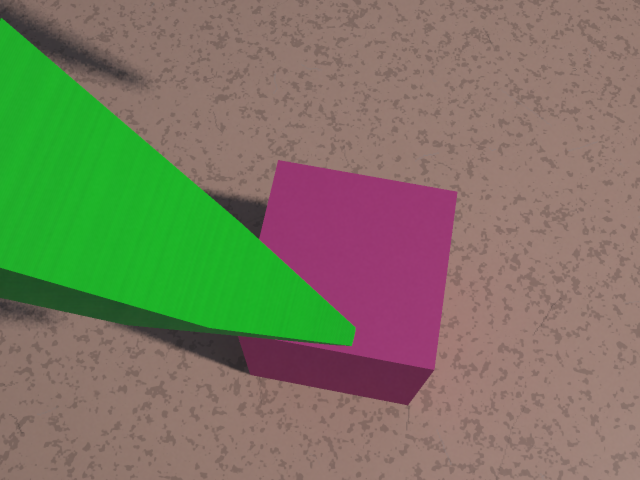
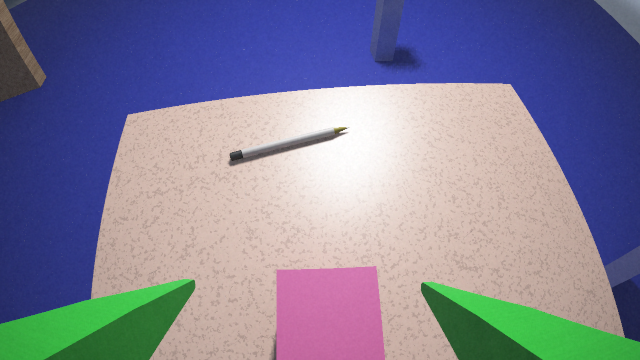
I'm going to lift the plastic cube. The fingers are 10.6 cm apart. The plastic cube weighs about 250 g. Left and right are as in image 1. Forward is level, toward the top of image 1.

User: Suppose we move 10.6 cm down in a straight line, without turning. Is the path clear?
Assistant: Yes
